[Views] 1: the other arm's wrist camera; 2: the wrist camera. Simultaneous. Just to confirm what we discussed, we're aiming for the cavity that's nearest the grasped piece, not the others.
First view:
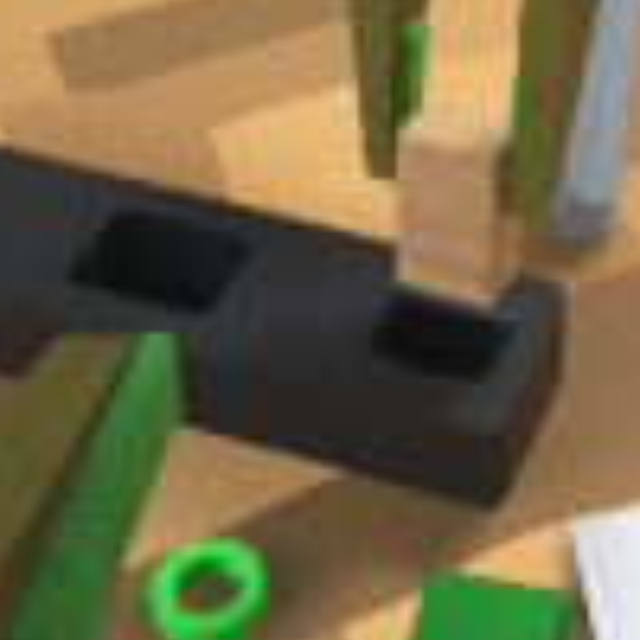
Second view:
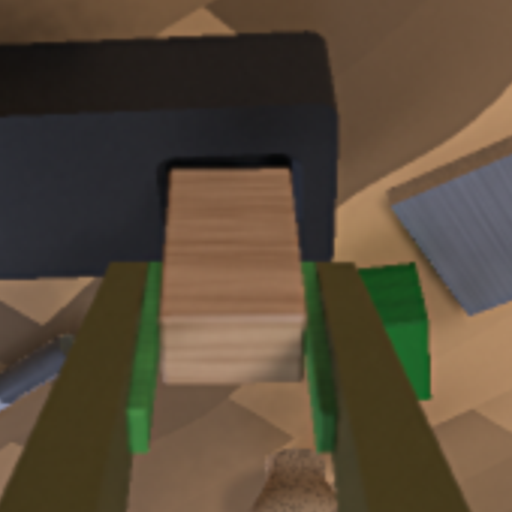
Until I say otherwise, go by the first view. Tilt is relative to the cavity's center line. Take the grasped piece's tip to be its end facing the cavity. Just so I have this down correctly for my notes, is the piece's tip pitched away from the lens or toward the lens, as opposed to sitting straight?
Toward
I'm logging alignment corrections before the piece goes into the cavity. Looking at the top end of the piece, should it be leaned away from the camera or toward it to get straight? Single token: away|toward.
toward
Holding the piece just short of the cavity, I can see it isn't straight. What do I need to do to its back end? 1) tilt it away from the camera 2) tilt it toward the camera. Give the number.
2
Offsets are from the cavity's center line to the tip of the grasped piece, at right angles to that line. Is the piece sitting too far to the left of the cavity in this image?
No
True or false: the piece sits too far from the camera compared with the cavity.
True
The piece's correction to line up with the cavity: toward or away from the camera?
Toward
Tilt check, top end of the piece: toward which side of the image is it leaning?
Right
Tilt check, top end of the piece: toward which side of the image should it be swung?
Left
